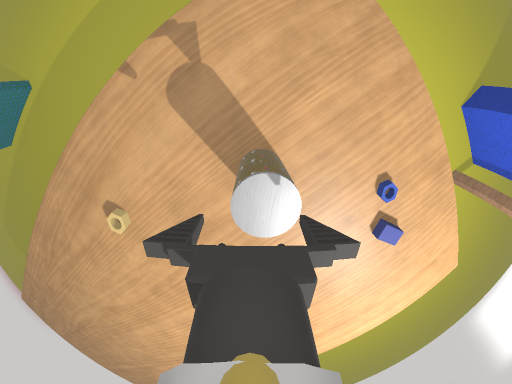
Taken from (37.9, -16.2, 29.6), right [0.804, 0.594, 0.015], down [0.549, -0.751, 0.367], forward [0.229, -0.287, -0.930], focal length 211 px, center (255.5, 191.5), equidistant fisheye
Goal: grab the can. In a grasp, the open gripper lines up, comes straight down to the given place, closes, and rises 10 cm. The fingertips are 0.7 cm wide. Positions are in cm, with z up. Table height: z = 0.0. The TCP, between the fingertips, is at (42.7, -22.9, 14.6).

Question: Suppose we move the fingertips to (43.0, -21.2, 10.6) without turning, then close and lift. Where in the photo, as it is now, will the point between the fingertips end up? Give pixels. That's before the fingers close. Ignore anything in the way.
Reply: (264, 188)

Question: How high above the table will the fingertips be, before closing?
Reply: 10.6 cm

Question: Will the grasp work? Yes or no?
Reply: Yes
